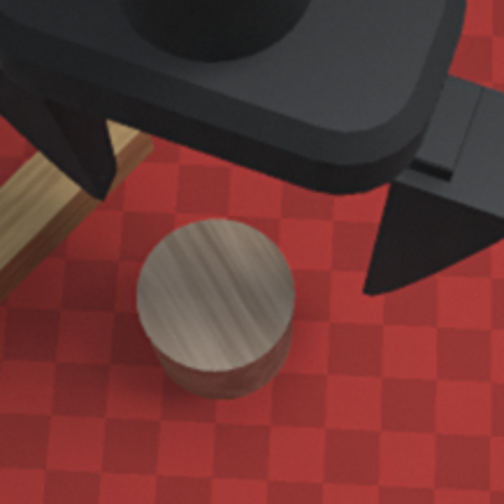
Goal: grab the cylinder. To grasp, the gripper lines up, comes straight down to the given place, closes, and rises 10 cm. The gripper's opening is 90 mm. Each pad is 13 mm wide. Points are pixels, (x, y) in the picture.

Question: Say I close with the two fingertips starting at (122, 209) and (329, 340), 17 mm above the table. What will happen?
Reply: It's held firmly, and lifts cleanly.
